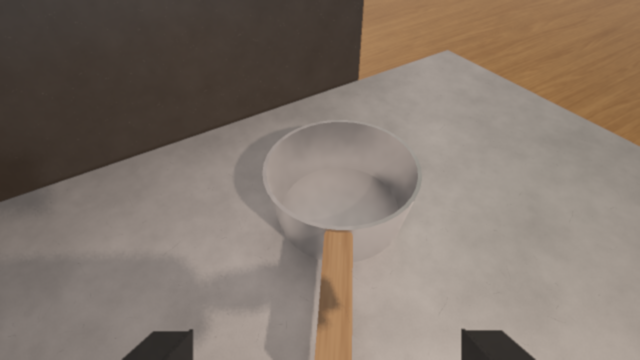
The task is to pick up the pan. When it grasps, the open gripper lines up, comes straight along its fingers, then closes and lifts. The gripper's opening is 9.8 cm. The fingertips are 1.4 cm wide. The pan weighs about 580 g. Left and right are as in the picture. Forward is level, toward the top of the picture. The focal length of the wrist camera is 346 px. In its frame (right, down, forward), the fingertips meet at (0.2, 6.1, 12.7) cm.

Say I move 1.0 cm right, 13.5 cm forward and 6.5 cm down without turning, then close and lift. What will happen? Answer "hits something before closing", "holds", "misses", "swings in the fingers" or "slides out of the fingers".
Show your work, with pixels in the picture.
Open fingertips: (273, 194) and (400, 193)
Their height above the table: 7.8 cm
Way in: clear.
Between the pads: nothing. They close 1.6 cm to the side of it.
Answer: misses
